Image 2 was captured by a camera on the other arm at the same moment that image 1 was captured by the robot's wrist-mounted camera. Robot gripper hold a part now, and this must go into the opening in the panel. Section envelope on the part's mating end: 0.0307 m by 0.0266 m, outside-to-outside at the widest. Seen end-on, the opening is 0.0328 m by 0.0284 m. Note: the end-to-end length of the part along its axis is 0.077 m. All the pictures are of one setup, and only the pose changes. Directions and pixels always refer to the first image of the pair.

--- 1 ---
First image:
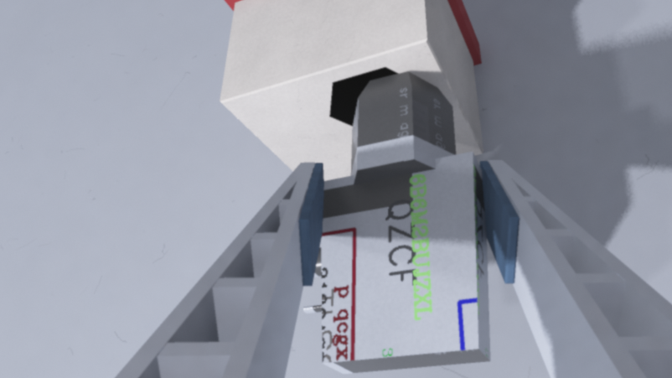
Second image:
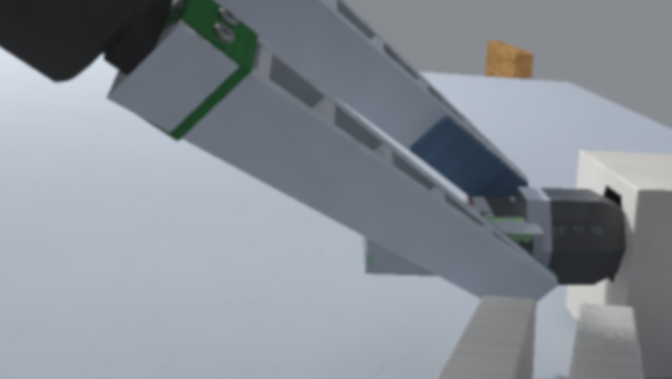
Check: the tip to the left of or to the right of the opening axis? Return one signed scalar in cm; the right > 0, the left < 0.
0.67
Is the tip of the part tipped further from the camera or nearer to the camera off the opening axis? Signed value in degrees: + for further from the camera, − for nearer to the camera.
-1

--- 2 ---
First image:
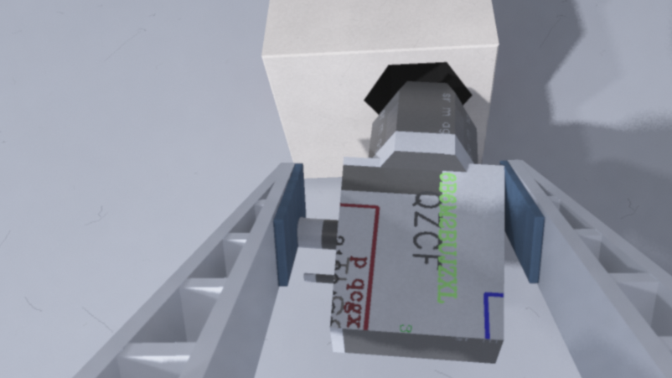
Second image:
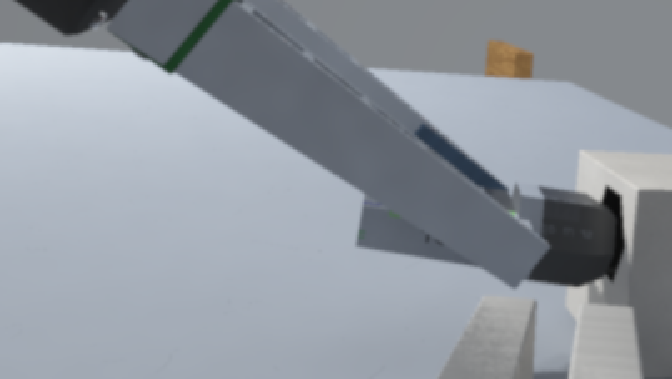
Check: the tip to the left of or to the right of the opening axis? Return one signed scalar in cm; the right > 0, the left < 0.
0.20
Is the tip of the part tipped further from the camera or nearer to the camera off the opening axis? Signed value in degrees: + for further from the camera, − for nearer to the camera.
6

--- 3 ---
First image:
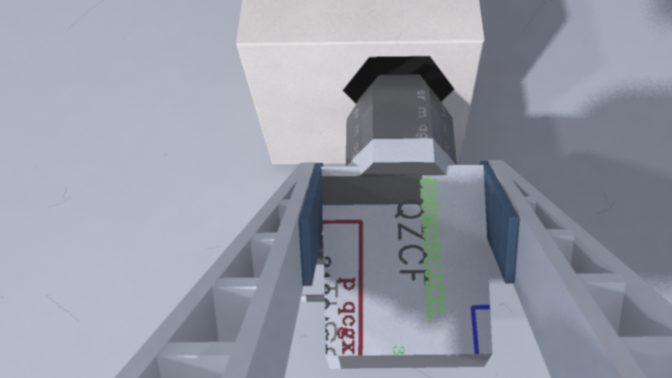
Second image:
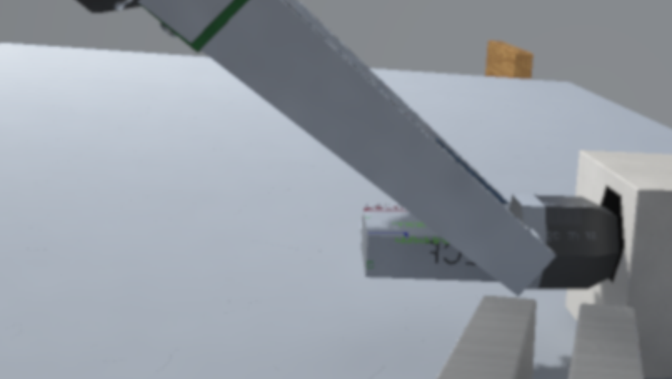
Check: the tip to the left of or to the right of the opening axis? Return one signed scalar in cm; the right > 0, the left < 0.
0.00
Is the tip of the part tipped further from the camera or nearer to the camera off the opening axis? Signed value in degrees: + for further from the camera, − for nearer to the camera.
0

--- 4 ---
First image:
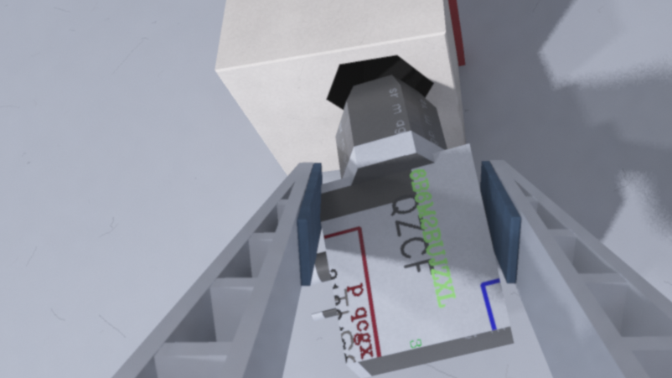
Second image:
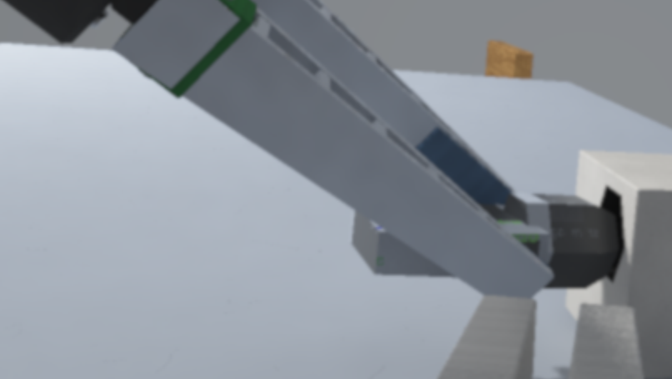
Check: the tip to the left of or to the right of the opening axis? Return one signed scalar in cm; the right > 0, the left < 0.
0.06
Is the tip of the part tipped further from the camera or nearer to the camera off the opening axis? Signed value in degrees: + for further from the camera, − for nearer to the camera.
4

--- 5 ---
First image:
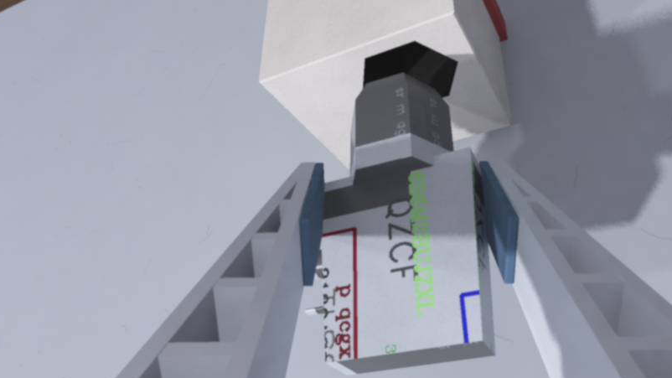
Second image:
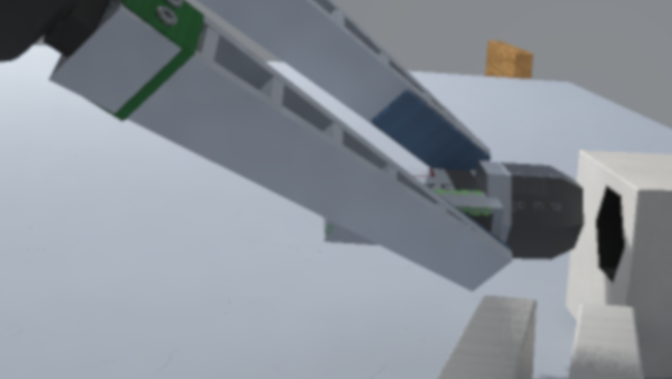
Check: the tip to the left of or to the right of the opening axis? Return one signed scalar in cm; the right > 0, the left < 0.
-0.37
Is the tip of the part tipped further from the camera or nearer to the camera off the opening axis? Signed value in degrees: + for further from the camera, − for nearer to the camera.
2
